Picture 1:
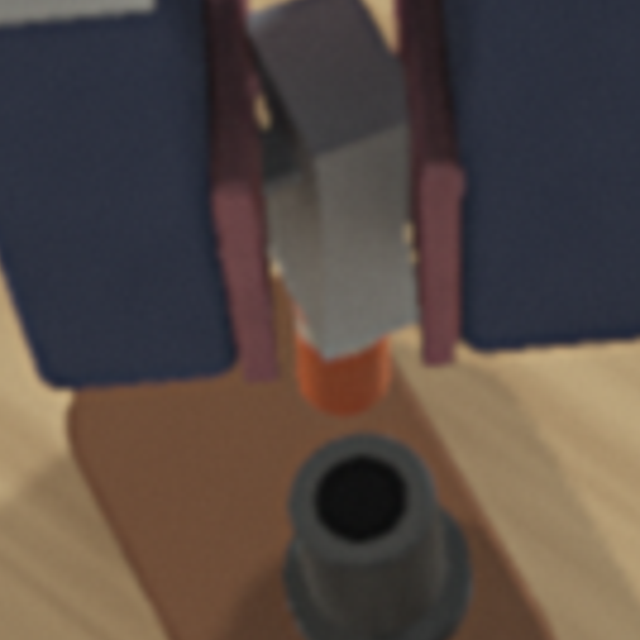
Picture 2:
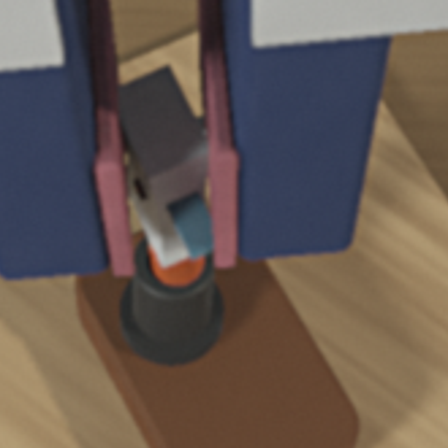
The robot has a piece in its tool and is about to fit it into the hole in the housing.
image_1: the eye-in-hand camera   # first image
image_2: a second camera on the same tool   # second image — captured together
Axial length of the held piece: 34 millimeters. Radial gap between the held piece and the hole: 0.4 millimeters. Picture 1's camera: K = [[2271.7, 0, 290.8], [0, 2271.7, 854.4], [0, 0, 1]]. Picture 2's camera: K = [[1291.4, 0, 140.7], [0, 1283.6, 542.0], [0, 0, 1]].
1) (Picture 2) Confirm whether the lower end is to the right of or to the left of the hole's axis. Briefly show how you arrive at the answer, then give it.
Lower end at [178, 262], hole at [173, 260]
Gap along the axis ≈ 8.7 mm
Pushed straight in, it lands at [176, 296]
Its miss has a component of 4.6 px to the right
Scale that way ≈ 7.58 px/mm
Offset = 4.6 / 7.58 = 0.6 mm
Final answer: right
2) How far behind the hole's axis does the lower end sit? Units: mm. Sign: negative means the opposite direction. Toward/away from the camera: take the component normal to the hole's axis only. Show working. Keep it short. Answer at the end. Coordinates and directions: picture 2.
Picture 2: lower end at [178, 262], hole at [173, 260]
Picture 1: lower end at [344, 379], hole at [361, 499]
Let g be the gap along the axis, d the offset away from picture 2's camera, and s the offset to the right in picture 2
s ≈ 0.6 mm
In picture 2 it looks -0.3 mm out along the axis: 0.49 g + 0.87 d = -0.3
In picture 1 it looks 8.4 mm out along the axis: 0.41 g - 0.89 d + 0.21 s = 8.4
Solving: g = 8.7 mm, d = -5.3 mm
Final answer: -5.3
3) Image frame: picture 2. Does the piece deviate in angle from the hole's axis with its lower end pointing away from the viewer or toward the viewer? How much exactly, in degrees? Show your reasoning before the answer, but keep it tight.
If it were straight, the piece would be seen about 29° from end-on
It's seen about 25° from end-on
Its upper end leans 29 - 25 = 4° toward the viewer, so its lower end points away from the viewer
Final answer: away, 4 degrees
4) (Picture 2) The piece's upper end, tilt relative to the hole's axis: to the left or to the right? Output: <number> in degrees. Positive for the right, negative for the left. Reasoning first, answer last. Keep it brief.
Lower end at [178, 262]
30 mm back along its center line: [161, 138]
If it were straight, that would be at [184, 117]
The difference has a component of 22.0 px to the left
At about 9.76 px/mm, that's 22.0 / 9.76 = 2.3 mm
Its upper end leans asin(2.3 / 30) = 4° that way, so its lower end points to the right
Final answer: -4
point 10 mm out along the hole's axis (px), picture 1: [348, 440]
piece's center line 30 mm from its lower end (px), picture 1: [334, 105]
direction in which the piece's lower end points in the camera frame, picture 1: [0.04, 0.34, 0.94]
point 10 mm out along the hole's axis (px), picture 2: [175, 220]
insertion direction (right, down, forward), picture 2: [0.01, 0.29, 0.96]
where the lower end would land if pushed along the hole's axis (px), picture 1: [355, 433]
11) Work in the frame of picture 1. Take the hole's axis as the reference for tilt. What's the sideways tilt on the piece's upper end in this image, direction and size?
Right, 5°
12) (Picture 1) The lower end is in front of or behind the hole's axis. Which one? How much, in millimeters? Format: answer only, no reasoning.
behind, 5.3 mm
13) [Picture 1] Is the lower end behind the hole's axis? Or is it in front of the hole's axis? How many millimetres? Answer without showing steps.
behind, 5.3 mm
